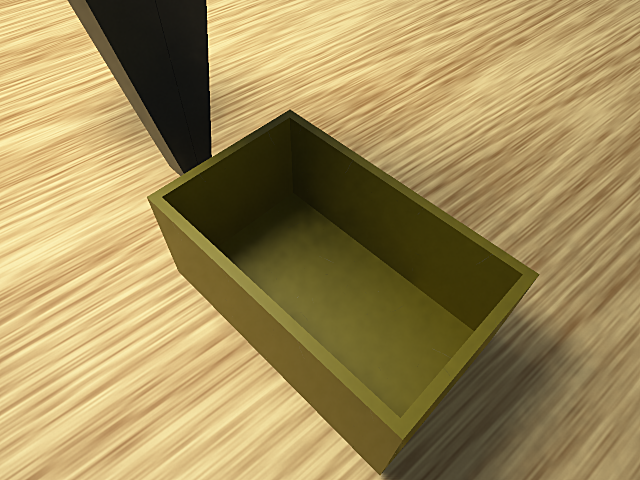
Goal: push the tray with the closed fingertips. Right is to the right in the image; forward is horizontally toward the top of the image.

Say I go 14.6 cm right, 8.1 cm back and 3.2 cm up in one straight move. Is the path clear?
No.
